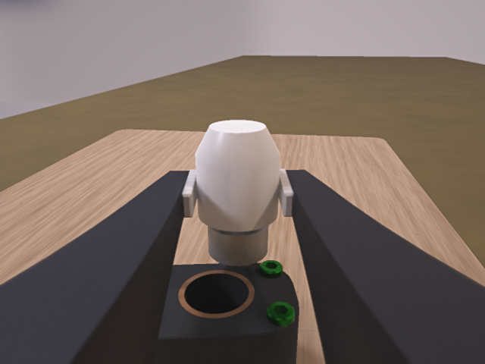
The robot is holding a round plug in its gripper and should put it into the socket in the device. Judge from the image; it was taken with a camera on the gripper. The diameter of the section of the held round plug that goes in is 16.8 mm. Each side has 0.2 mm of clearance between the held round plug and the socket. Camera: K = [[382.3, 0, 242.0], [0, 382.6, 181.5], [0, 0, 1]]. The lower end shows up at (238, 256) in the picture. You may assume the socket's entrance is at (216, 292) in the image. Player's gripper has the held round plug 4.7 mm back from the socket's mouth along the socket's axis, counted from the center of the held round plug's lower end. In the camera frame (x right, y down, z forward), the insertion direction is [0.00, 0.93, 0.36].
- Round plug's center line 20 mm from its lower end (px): (237, 192)
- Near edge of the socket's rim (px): (216, 314)
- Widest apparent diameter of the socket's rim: 65 px
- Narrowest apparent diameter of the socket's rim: 41 px
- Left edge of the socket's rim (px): (184, 293)
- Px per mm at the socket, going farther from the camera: 2.4
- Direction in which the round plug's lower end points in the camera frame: [0.00, 0.93, 0.36]
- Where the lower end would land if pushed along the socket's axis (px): (238, 270)
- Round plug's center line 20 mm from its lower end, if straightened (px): (237, 192)

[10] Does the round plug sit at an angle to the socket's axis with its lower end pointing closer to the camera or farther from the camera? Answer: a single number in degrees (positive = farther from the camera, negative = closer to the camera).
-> 0.1

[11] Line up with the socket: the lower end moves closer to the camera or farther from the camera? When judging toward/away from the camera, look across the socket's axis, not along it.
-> Closer
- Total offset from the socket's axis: 11.3 mm
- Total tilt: 0.2°
